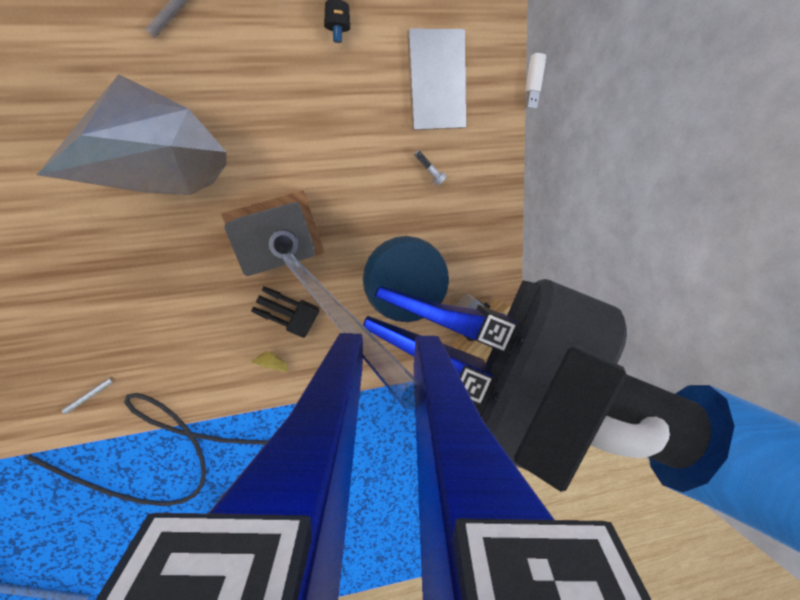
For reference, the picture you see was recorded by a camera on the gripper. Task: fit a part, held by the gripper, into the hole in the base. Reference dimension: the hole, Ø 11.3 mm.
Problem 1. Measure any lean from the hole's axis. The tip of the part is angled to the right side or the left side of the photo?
It is angled to the left side.
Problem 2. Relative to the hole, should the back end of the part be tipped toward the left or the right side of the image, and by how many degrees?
Toward the left side, 11.2 degrees
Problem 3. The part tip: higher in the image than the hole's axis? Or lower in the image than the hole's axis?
Lower
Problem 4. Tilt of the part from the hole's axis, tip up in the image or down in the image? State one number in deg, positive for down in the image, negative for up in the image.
-1.1
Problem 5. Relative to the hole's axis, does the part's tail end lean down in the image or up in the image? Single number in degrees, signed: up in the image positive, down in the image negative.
-1.1
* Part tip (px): (288, 258)
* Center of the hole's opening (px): (283, 244)
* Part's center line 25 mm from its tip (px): (296, 267)
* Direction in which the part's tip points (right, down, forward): [-0.41, -0.28, 0.87]
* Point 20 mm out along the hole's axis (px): (281, 249)
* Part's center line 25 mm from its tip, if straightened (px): (287, 267)
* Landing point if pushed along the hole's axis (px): (289, 257)
